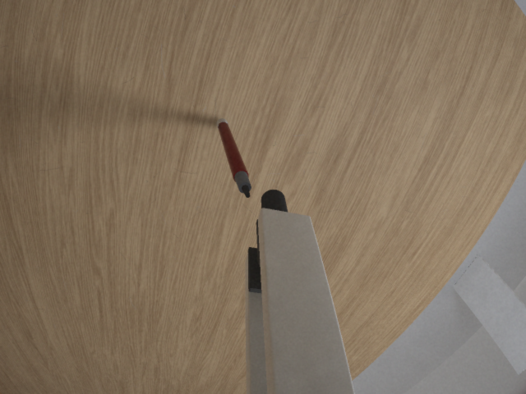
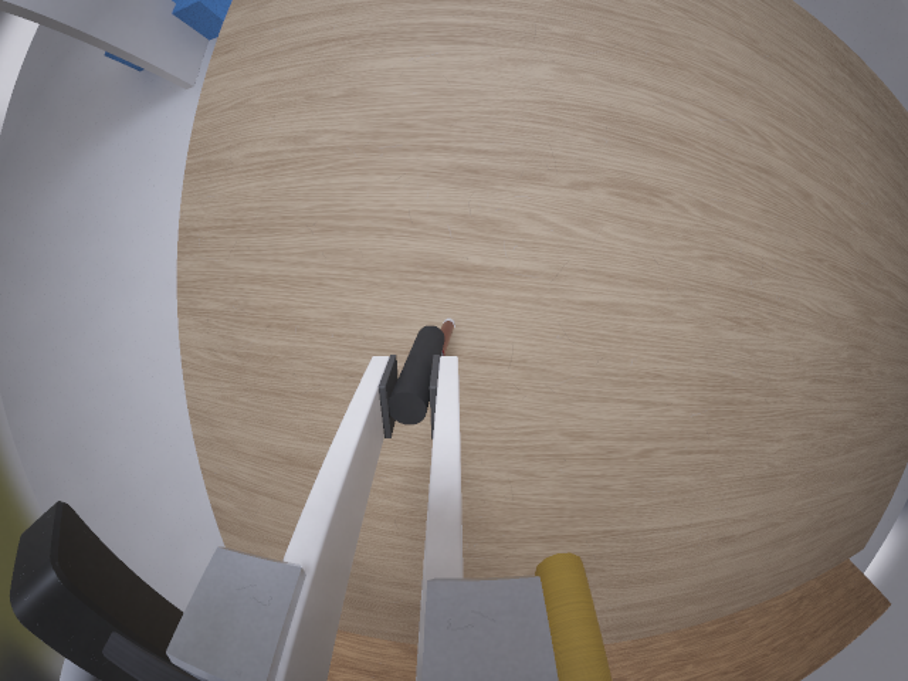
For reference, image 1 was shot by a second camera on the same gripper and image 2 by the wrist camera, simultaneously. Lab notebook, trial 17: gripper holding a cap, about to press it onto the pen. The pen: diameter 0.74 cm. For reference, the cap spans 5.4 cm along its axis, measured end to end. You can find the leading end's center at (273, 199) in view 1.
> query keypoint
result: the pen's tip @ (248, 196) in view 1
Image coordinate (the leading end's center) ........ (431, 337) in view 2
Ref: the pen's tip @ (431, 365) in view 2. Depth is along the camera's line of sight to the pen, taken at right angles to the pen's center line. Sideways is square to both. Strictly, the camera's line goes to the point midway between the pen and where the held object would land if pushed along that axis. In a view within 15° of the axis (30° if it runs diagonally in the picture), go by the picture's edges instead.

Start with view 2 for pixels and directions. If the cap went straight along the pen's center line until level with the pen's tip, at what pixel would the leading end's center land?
(431, 337)
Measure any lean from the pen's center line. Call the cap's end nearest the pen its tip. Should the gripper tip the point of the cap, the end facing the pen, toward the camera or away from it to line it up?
Away from it
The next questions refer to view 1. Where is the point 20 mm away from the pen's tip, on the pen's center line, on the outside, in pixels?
(256, 220)
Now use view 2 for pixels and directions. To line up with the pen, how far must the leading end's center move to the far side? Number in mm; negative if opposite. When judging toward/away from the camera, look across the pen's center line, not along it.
+11.6
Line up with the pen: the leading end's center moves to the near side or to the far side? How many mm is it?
11.6 mm to the far side
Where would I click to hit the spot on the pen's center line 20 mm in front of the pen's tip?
(425, 379)
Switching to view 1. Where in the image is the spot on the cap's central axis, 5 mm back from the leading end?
(273, 204)
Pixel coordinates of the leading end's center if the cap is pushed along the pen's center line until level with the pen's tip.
(272, 198)
